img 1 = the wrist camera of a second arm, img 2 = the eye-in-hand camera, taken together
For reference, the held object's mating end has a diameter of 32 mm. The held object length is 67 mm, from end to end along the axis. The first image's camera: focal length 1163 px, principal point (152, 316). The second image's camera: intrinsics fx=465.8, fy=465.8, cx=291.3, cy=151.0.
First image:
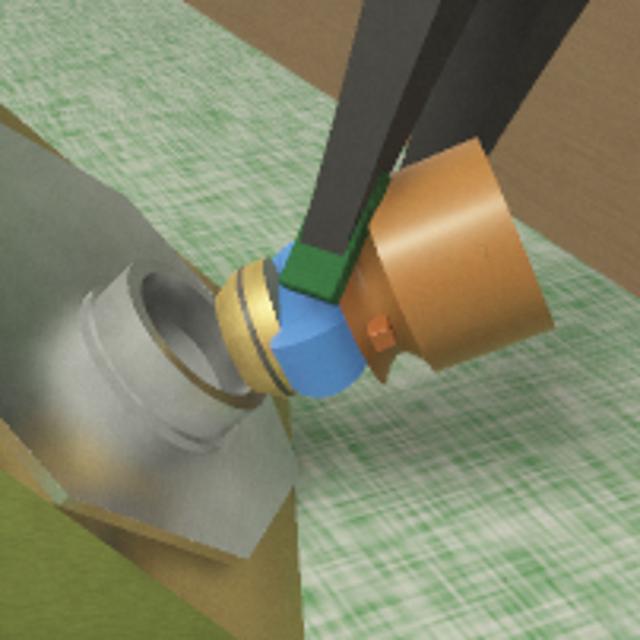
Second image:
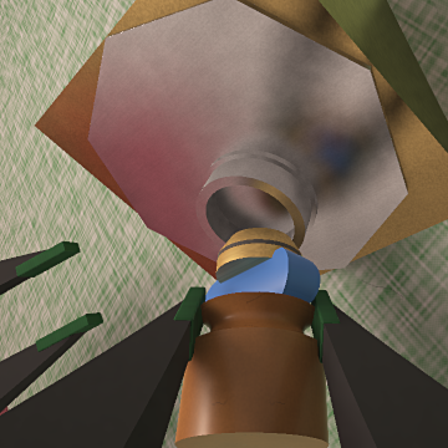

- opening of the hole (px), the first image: (198, 332)
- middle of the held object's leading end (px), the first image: (238, 342)
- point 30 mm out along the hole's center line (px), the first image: (291, 249)
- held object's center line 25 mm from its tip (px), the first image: (337, 303)
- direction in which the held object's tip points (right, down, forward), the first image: [-0.88, 0.37, 0.29]
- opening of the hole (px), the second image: (249, 221)
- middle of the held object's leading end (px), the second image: (261, 244)
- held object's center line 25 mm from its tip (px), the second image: (258, 307)
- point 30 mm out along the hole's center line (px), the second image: (221, 282)
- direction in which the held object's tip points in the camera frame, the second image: [0.00, -0.77, 0.64]
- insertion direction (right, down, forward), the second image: [0.24, -0.56, 0.79]
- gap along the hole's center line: 4.4 mm
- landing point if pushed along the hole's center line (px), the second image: (264, 235)
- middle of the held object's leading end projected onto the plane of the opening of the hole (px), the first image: (225, 353)

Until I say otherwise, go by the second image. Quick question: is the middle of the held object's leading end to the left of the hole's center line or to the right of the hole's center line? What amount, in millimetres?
right, 7.6 mm

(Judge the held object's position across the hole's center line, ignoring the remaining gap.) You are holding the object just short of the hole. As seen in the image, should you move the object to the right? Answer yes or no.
No

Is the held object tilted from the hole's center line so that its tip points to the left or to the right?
left

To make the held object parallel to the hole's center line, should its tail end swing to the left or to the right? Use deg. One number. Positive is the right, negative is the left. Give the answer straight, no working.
-18

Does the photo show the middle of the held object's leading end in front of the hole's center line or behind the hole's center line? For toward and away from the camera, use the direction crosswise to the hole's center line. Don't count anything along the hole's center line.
behind

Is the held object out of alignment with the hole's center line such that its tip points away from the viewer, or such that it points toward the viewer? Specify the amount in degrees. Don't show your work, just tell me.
toward, 10°

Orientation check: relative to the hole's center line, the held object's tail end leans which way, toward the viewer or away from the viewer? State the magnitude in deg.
away, 10°
